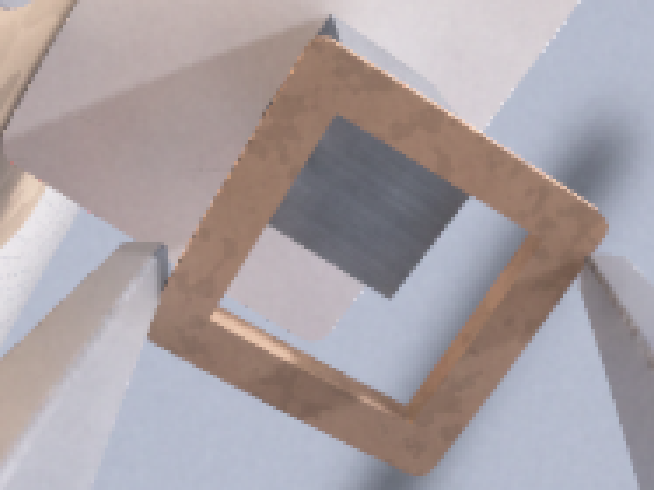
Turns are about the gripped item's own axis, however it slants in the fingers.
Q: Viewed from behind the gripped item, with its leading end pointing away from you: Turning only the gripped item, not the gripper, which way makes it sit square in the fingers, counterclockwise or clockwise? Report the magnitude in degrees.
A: 31° counterclockwise
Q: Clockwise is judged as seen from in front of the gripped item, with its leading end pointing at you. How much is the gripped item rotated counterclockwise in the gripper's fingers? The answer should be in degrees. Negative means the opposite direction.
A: +31
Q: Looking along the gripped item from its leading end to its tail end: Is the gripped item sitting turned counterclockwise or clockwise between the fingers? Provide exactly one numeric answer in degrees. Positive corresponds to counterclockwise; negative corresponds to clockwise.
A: +31
